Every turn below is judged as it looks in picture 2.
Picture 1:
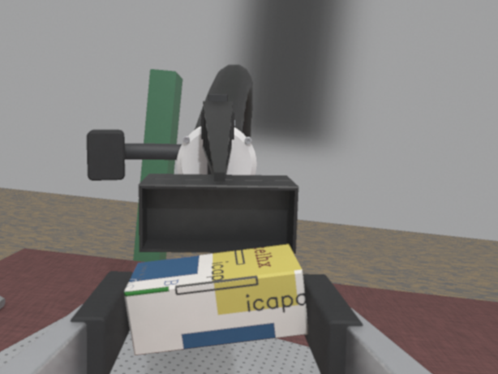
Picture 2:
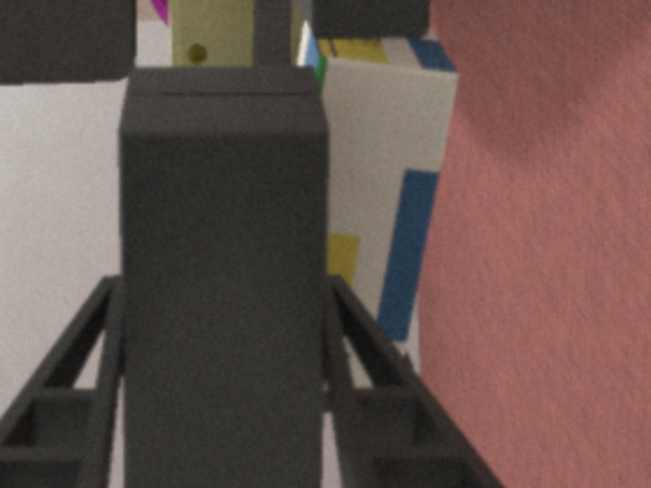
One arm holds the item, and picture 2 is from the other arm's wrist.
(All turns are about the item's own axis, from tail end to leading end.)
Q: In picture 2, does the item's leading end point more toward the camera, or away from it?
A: Toward
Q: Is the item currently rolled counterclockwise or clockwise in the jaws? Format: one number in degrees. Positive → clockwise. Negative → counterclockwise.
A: +8
